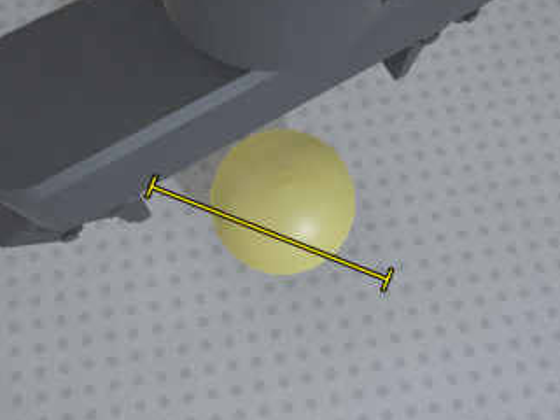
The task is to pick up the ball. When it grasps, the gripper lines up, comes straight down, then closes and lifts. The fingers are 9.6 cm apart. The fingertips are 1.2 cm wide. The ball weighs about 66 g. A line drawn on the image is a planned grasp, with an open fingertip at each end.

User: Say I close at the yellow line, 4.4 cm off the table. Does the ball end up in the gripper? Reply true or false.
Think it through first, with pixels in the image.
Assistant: Open fingertips: (151, 186) and (387, 279)
Way in: clear.
The fingers overlap it by 1.3 cm from their tips.
They meet a corner or a slope.
That's too steep for friction to hold.
Answer: false
